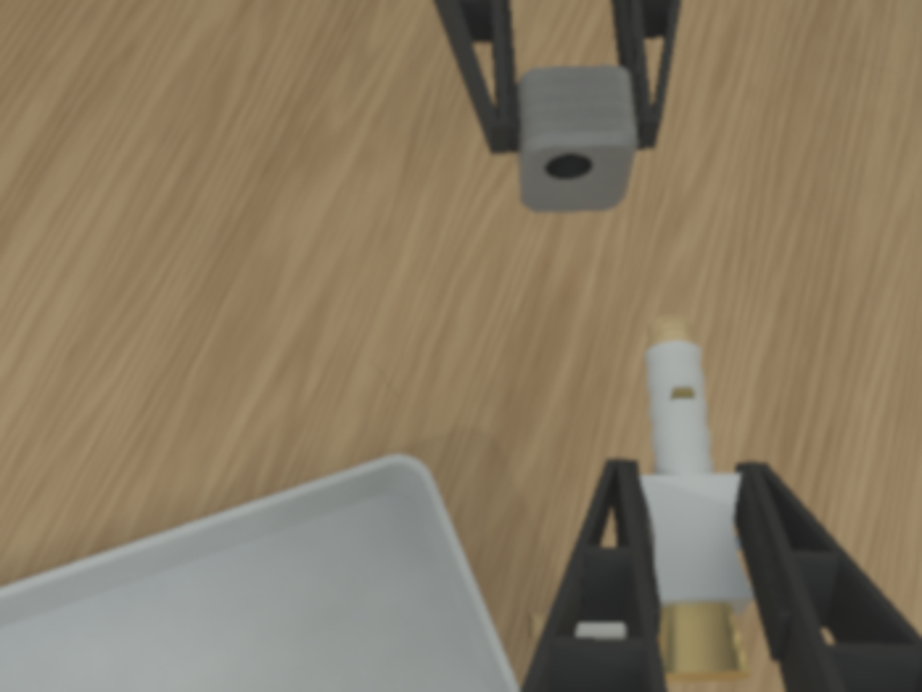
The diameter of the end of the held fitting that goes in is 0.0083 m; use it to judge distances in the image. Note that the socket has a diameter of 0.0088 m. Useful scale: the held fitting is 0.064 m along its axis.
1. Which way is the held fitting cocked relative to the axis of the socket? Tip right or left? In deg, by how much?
Right, 1°
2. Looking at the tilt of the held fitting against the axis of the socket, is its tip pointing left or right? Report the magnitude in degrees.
Right, 1°
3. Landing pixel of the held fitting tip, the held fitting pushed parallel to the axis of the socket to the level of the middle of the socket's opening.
(653, 193)
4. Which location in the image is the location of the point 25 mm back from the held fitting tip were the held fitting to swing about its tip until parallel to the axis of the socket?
(685, 455)
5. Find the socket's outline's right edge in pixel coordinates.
(592, 164)
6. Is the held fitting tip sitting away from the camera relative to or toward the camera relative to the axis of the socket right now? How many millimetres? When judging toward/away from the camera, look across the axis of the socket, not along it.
Away, 13.2 mm
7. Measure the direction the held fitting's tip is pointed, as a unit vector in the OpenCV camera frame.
[-0.03, -0.90, 0.44]
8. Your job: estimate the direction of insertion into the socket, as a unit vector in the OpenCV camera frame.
[-0.06, -0.92, 0.38]
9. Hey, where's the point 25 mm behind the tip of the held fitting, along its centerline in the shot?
(681, 452)
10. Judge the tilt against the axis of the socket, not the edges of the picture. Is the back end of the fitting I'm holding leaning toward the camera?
Yes.
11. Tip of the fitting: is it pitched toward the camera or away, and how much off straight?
Away, 4°
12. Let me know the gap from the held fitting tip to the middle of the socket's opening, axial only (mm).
27.8 mm
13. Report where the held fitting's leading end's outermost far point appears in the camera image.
(670, 335)
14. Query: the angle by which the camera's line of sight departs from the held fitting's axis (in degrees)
62°
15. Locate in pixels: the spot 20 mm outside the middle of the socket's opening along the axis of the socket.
(577, 264)
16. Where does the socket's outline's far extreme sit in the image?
(570, 179)
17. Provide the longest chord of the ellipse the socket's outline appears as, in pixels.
48 px
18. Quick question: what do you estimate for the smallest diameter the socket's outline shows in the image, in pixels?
26 px
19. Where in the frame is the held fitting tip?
(669, 325)
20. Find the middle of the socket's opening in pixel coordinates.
(568, 166)
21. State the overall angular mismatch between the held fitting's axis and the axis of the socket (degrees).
4°
